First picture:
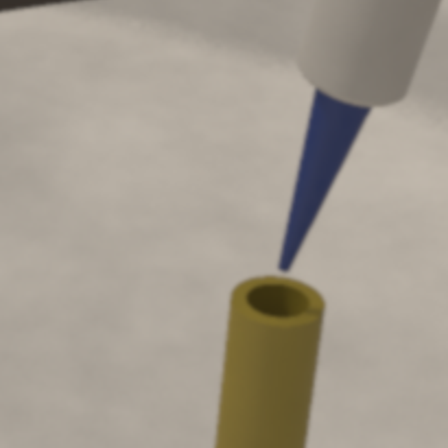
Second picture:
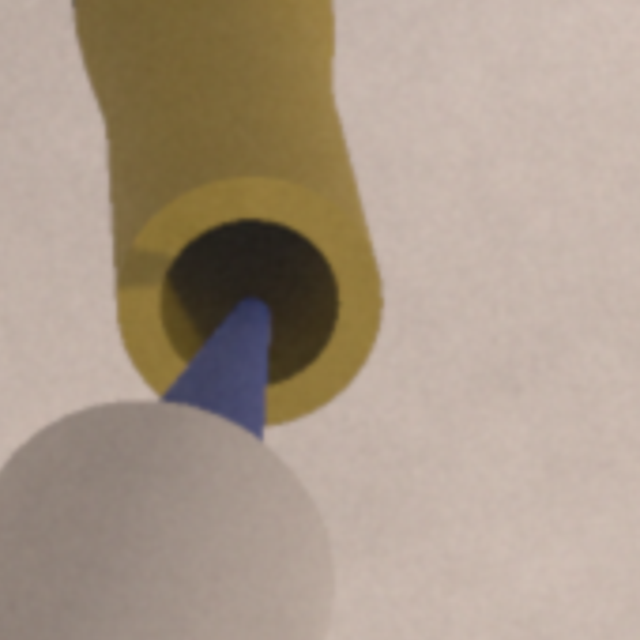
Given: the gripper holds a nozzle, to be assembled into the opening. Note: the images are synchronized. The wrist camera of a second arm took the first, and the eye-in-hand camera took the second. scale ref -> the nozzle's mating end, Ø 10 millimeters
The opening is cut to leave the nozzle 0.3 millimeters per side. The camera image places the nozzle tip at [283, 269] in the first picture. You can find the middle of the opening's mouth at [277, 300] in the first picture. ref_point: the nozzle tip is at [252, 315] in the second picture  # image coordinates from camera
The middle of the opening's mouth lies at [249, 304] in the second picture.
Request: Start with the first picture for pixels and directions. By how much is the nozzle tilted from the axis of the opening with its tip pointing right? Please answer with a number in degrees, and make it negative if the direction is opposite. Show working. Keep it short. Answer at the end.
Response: Tip at [283, 269]
30 mm back along its center line: [339, 109]
If it were straight, that would be at [303, 103]
The difference has a component of 36.4 px right
At about 6.48 px/mm, that's 36.4 / 6.48 = 5.6 mm
Its rear end leans asin(5.6 / 30) = 11° that way, so its tip points left
Final answer: -11
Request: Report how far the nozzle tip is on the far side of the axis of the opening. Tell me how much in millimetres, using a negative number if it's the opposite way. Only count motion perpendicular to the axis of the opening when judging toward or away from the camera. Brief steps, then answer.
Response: The first picture: tip at [283, 269], opening at [277, 300]
The second picture: tip at [252, 315], opening at [249, 304]
Let g be the gap along the axis, d the offset away from the first picture's camera, and s the offset to the right in the first picture
s ≈ 0.3 mm
In the first picture it looks 5.2 mm out along the axis: 0.85 g + 0.52 d = 5.2
In the second picture it looks 0.7 mm out along the axis: 0.34 g + 0.93 d - 0.15 s = 0.7
Solving: g = 7.2 mm, d = -1.8 mm
Final answer: -1.8
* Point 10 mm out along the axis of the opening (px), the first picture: [284, 248]
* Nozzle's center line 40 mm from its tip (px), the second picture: [139, 605]
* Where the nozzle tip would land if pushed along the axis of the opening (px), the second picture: [245, 273]
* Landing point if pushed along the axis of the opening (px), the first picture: [278, 306]
